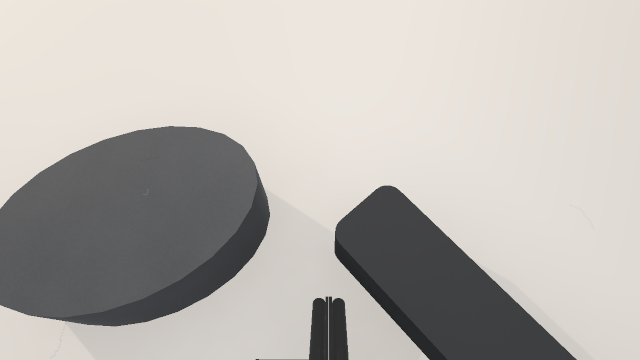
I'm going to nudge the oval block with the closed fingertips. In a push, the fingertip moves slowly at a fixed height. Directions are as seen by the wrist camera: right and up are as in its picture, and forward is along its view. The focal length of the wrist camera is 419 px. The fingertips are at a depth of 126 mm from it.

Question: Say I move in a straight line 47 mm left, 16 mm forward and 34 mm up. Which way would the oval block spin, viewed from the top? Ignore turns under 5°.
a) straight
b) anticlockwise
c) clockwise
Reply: b

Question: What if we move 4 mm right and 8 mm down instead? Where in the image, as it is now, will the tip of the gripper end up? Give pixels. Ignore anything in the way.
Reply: [342, 356]

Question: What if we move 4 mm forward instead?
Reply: [328, 324]

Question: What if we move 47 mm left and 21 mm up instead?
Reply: [173, 258]
